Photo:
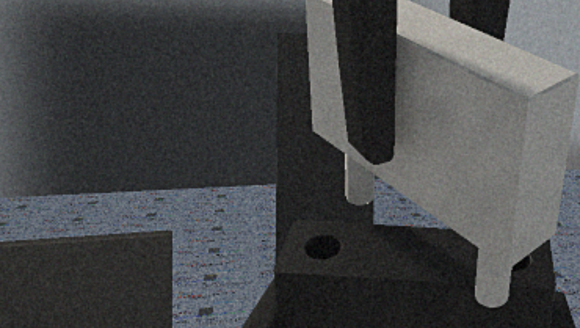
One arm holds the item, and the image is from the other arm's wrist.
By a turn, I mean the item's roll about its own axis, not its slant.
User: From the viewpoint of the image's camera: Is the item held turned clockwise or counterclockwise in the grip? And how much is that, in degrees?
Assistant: counterclockwise, 12 degrees

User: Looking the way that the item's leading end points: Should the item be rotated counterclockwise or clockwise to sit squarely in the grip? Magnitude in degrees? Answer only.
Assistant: clockwise, 12 degrees
